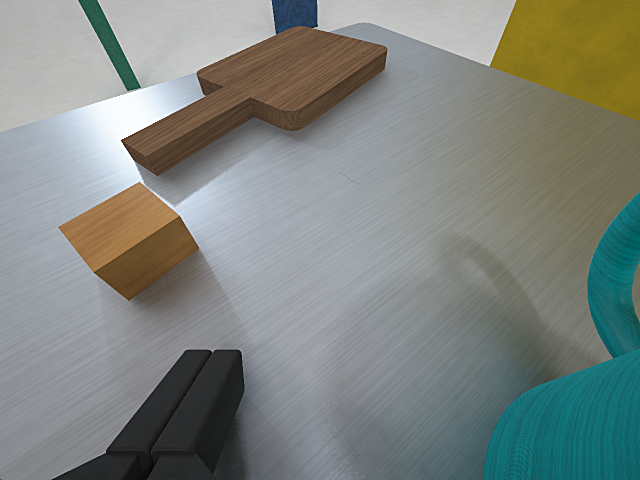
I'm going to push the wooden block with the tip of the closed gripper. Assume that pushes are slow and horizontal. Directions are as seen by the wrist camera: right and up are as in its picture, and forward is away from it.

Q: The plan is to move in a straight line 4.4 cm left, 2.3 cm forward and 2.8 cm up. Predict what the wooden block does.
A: It slides, and turns clockwise by about 25° (seen from above).
